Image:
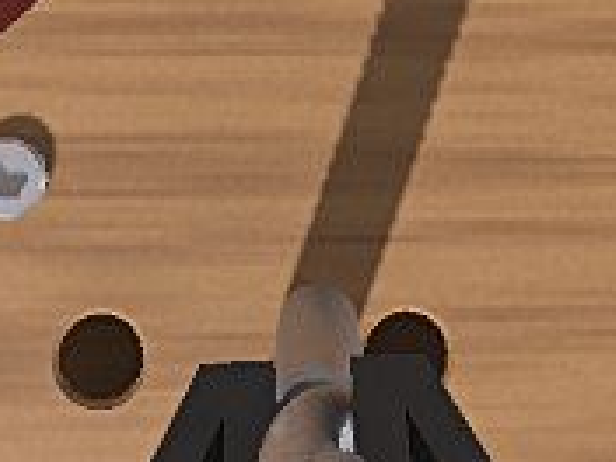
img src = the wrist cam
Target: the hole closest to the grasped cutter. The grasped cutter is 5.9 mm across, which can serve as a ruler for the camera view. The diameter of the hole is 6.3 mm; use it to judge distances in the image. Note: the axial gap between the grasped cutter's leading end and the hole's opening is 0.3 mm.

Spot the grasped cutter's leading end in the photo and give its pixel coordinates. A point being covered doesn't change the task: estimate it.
(318, 322)

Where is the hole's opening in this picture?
(407, 356)

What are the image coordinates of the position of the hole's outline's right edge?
(449, 355)

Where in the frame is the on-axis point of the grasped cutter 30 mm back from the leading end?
(316, 416)

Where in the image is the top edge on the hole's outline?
(406, 311)

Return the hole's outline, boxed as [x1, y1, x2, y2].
[365, 311, 449, 400]

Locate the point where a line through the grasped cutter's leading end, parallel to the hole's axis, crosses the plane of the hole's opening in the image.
(318, 322)

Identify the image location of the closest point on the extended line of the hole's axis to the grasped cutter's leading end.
(407, 356)

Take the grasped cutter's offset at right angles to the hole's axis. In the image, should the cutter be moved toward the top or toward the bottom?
Bottom

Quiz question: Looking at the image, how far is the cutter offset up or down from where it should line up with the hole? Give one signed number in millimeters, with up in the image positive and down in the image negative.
+2 mm

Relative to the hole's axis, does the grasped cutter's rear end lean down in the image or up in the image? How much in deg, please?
up, 0.1°

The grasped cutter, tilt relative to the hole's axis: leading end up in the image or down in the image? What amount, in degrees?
down, 0.1°

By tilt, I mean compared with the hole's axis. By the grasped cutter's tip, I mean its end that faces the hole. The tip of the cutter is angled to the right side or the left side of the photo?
It is angled to the right side.

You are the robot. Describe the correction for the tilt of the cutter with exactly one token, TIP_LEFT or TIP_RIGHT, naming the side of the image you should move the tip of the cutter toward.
TIP_LEFT

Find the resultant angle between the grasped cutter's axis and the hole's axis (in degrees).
3.0°
